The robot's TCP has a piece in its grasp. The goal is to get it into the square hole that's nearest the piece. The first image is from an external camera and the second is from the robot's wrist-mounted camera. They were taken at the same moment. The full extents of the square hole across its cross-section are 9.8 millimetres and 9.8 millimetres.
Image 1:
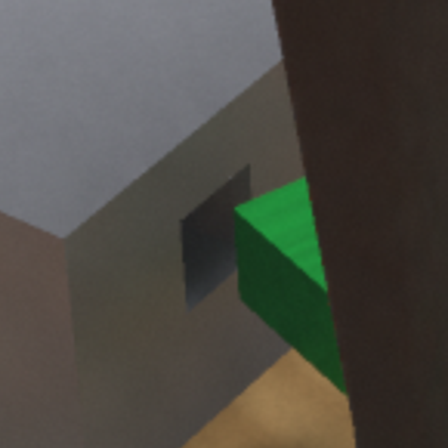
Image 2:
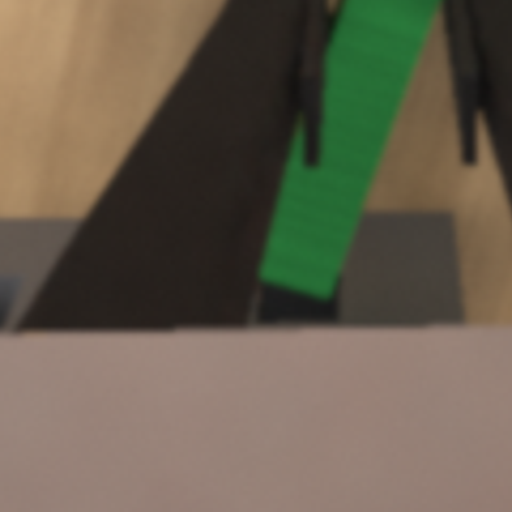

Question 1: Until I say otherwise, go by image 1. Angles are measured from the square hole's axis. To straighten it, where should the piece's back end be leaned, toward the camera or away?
It should be leaned away from the camera.
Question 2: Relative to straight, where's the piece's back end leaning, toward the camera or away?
It's leaning toward the camera.
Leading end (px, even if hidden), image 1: [278, 229]
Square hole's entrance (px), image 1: [218, 238]
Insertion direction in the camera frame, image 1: [-0.83, -0.40, 0.39]
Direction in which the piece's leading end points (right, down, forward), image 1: [-0.59, -0.58, 0.56]
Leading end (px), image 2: [289, 266]
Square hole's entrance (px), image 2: [298, 297]
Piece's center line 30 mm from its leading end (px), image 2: [372, 40]
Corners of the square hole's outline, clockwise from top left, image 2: [260, 273], [340, 272], [339, 322], [254, 323]
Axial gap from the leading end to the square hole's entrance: 6.1 mm
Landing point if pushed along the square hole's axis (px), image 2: [291, 313]
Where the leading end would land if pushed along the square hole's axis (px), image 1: [221, 205]
